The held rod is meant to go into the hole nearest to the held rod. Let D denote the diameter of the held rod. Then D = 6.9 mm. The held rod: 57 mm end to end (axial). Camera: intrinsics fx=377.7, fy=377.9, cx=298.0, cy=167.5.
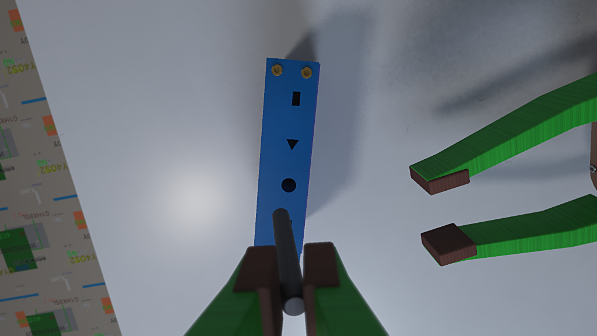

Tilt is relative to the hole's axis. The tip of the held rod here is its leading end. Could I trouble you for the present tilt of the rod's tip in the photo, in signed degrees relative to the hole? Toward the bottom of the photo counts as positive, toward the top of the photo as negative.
-5°
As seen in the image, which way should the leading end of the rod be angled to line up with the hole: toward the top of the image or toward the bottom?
bottom
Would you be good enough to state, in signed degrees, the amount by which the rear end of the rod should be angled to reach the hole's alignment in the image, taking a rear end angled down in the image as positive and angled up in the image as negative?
-5°
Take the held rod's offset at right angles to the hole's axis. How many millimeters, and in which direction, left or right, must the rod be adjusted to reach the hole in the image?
1.0 mm, right
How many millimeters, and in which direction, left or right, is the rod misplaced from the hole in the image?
1.0 mm, left
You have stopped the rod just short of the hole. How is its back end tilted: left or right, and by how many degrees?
Right, 8°
